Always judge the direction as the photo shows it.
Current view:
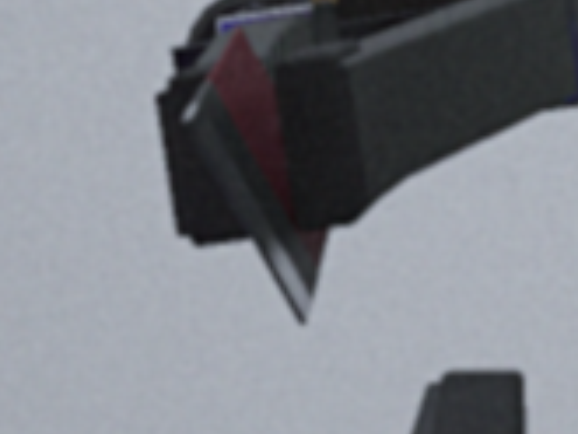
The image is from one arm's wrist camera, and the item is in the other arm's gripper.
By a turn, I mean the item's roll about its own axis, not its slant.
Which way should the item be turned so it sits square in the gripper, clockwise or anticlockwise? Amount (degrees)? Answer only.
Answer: clockwise, 15 degrees
